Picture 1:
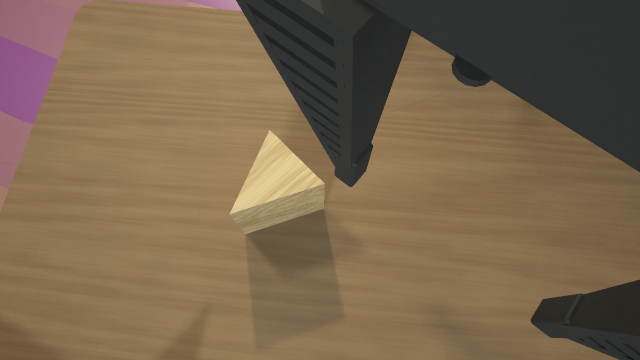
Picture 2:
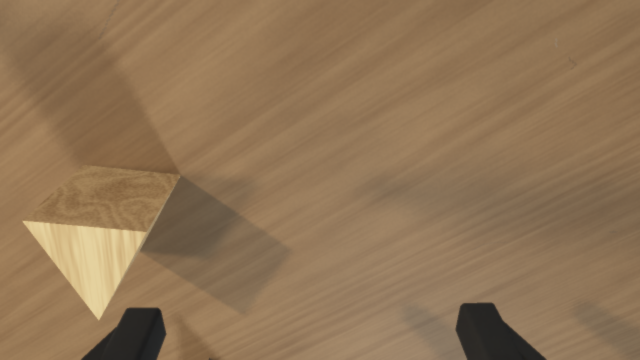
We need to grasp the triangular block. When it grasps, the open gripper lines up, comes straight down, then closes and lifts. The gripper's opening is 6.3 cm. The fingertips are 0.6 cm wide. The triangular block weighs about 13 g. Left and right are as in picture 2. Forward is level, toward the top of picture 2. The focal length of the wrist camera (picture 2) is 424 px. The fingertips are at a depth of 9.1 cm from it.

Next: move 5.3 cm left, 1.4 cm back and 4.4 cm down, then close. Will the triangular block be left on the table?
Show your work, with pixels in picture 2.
Open fingertips: (44, 251) and (243, 249)
Their height above the table: 2.4 cm
Way in: clear.
The fingers overlap it by 1.2 cm from their tips.
Width at the pads: 1.9 cm
Once gripped, the pads press on it about 25° from head-on.
Weight: about 13 g
Center of mass: (115, 226), 0.5 cm horizontally from the middle of where it's gripped
The pads can hold that.
Answer: No.

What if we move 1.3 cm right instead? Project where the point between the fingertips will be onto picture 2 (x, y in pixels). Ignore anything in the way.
(371, 317)

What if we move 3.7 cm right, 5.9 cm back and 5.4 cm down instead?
(407, 324)
